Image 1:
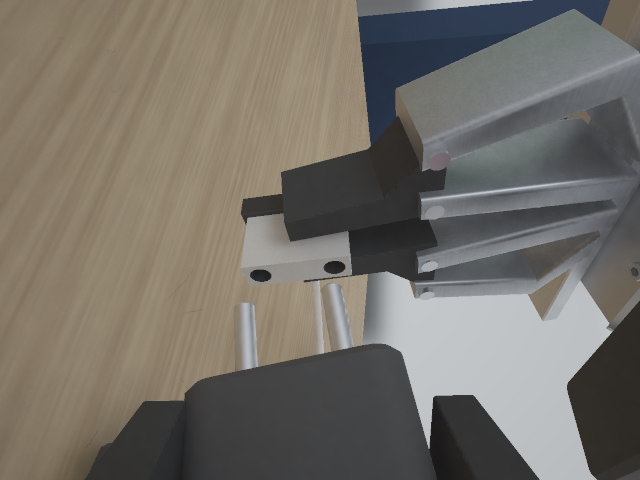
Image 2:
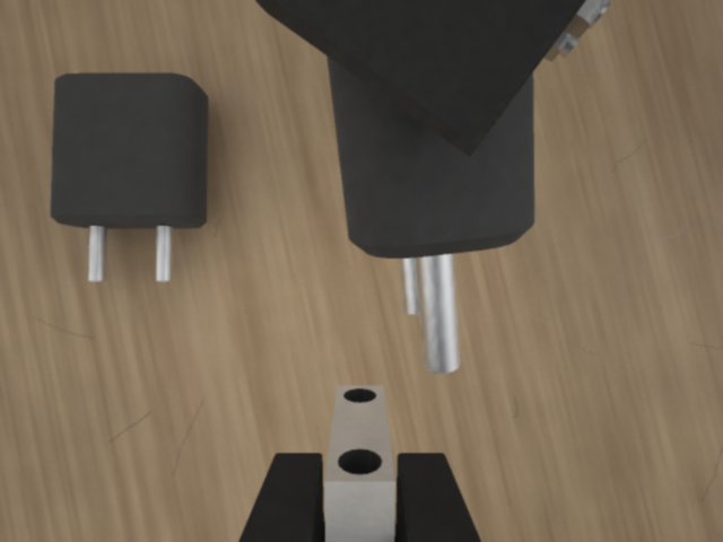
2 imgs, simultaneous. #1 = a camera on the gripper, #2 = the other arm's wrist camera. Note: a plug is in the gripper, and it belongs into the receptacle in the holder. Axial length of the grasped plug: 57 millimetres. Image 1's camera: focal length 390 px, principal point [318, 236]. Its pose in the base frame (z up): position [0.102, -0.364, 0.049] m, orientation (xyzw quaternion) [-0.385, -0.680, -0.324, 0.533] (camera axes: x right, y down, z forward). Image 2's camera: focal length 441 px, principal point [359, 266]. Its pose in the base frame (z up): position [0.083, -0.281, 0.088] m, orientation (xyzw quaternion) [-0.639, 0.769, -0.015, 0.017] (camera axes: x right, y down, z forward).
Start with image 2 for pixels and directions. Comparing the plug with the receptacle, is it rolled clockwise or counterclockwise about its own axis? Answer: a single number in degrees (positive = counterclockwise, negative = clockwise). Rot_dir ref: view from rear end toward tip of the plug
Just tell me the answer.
1.3

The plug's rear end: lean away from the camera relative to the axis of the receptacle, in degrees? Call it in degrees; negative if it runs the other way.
-7.0

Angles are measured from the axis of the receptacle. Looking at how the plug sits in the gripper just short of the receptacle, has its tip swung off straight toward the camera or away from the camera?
Its tip has swung 7.0° away from the camera.

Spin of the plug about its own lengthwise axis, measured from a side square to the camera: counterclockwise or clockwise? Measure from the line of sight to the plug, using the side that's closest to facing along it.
counterclockwise

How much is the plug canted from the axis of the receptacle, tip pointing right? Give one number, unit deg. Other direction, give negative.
5.8

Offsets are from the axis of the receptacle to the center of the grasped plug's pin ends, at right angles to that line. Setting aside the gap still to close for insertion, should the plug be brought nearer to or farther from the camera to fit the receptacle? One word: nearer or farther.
nearer

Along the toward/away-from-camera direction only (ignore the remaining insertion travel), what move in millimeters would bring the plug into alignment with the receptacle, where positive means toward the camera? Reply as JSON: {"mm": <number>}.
{"mm": 1}

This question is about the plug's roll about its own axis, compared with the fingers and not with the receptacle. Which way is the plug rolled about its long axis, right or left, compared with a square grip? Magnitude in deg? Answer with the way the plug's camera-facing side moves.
10.8 degrees right
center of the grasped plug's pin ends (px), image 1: [287, 296]
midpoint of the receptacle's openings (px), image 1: [297, 271]
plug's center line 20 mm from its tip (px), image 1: [298, 393]
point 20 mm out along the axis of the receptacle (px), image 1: [295, 345]
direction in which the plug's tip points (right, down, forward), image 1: [-0.15, -0.80, 0.58]
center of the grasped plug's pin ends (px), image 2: [428, 335]
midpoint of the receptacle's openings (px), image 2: [359, 423]
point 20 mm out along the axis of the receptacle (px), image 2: [359, 289]
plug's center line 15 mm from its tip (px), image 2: [420, 232]
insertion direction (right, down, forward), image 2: [0.00, 0.99, 0.14]
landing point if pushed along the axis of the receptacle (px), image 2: [426, 423]
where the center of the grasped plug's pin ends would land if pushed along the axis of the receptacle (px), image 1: [288, 247]
